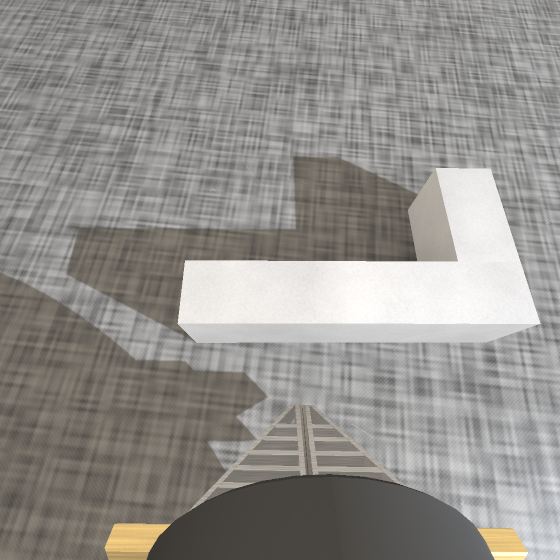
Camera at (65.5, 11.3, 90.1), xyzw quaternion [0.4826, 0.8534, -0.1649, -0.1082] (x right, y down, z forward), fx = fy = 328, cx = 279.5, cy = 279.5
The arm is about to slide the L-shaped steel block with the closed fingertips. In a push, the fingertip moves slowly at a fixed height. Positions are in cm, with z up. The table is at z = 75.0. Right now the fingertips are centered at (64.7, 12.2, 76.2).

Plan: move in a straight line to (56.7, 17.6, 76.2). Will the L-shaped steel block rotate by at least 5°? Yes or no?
Yes

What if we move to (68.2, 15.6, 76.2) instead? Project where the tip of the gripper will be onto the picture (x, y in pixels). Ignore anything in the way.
(337, 558)

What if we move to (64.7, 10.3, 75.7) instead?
(260, 386)

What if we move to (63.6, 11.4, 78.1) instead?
(301, 370)
